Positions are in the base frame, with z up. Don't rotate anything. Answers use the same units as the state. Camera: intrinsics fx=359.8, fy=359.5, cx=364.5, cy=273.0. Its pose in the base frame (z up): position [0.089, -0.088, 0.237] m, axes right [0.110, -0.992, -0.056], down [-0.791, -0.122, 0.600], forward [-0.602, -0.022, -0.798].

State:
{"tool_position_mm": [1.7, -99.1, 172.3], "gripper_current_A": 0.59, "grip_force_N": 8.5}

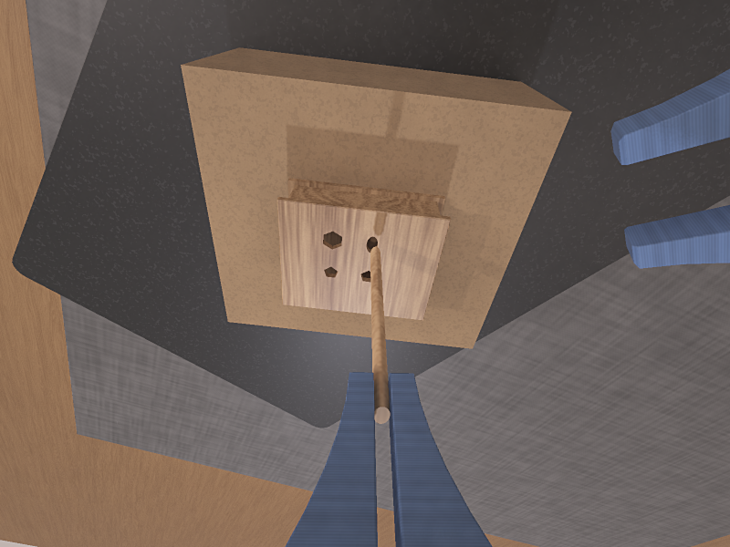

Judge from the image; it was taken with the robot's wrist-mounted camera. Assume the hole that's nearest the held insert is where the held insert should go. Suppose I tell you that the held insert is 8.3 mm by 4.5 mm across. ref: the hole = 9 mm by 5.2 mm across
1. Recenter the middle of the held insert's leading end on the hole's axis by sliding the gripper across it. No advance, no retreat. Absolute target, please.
[1.0, -97.4, 172.3]
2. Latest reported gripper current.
0.59 A
